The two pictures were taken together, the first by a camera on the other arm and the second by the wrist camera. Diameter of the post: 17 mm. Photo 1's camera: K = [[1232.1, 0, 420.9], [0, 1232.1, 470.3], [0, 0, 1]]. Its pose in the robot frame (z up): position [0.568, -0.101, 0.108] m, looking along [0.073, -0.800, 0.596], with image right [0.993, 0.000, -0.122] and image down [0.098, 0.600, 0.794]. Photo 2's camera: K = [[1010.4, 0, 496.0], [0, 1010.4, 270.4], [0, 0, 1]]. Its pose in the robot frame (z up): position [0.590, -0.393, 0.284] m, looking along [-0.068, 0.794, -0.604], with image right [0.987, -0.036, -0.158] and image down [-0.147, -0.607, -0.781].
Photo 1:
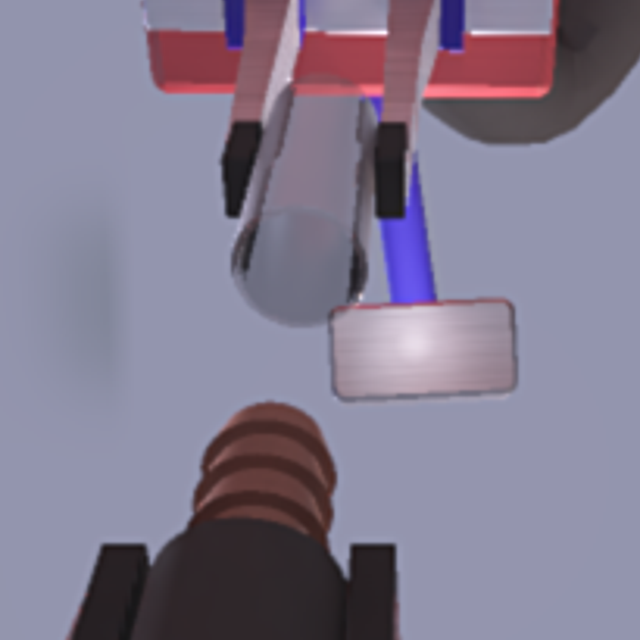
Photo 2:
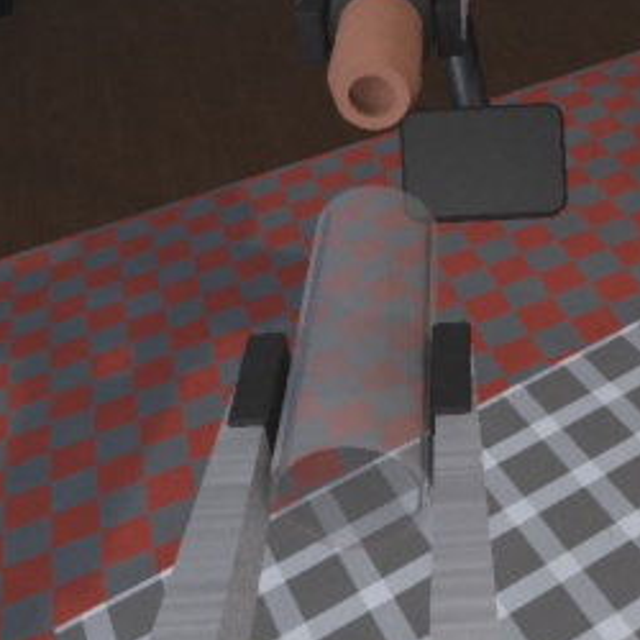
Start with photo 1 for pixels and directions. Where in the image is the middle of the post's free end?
(273, 444)

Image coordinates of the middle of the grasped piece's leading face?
(299, 269)

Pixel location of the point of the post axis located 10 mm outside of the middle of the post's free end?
(281, 401)

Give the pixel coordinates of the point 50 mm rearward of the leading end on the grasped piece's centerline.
(322, 136)

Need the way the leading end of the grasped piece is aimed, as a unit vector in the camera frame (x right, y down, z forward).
[0.00, 0.60, -0.80]

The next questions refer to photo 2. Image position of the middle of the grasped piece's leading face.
(377, 235)

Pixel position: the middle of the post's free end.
(372, 96)

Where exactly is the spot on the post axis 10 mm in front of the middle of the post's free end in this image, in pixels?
(368, 124)

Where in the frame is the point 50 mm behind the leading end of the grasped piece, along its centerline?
(353, 471)

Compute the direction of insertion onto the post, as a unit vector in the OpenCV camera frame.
[-0.04, -0.60, 0.80]

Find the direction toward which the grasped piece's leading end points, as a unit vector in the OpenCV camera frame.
[-0.04, -0.60, 0.80]

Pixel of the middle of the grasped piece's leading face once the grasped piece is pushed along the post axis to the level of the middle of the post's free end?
(386, 145)

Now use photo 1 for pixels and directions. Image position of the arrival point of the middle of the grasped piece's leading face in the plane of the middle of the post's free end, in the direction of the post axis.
(280, 378)

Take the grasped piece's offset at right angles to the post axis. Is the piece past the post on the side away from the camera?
No

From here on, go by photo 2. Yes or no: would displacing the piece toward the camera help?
Yes

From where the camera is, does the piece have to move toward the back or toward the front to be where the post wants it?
front
